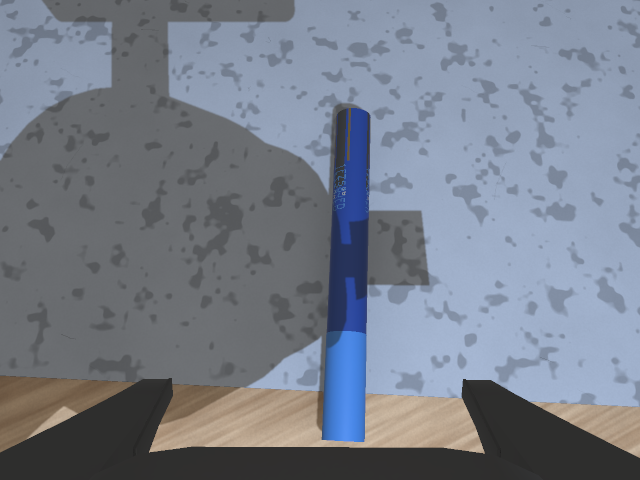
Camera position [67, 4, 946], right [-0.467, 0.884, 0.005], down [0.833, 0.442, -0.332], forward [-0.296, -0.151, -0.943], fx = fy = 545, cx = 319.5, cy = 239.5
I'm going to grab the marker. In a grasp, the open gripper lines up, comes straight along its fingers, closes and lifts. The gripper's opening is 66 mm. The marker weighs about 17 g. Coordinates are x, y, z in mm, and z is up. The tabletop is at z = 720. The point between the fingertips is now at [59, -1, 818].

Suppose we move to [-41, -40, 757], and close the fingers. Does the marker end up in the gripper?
No.

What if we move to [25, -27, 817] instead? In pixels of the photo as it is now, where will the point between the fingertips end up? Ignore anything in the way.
[288, 216]

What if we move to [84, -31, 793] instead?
[172, 427]
